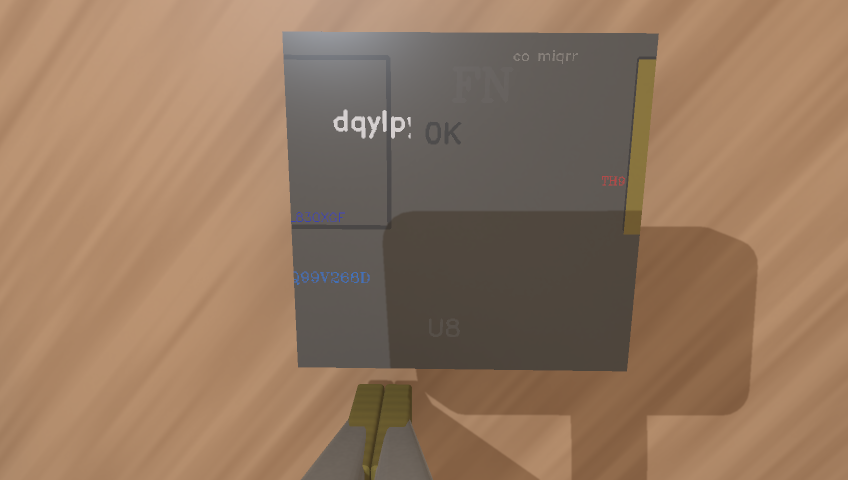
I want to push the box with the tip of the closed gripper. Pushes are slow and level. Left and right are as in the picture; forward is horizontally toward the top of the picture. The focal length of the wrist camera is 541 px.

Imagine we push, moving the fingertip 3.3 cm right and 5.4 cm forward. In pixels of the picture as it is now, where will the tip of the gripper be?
(542, 188)

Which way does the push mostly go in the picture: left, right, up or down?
up

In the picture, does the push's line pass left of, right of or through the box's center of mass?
Right of it

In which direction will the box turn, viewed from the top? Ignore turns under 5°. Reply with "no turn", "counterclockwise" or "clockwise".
counterclockwise
